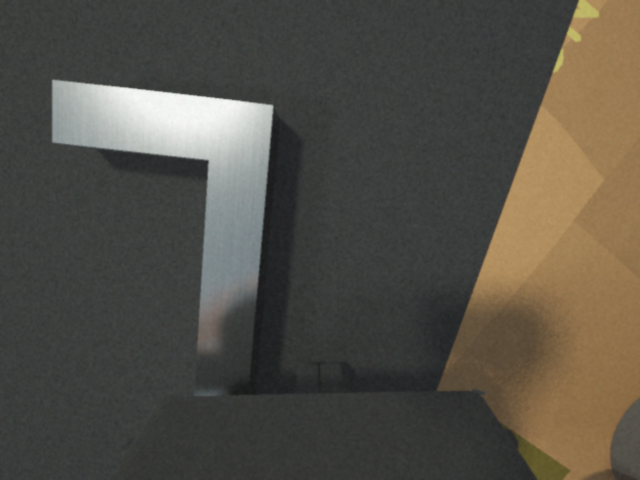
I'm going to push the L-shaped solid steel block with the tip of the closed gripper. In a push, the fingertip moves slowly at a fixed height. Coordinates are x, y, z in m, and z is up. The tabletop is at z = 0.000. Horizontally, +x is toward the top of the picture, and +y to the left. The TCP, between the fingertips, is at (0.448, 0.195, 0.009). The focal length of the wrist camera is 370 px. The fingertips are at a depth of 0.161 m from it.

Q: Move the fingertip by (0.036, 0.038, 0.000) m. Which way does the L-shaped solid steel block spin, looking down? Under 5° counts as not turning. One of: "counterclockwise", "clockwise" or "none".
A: clockwise
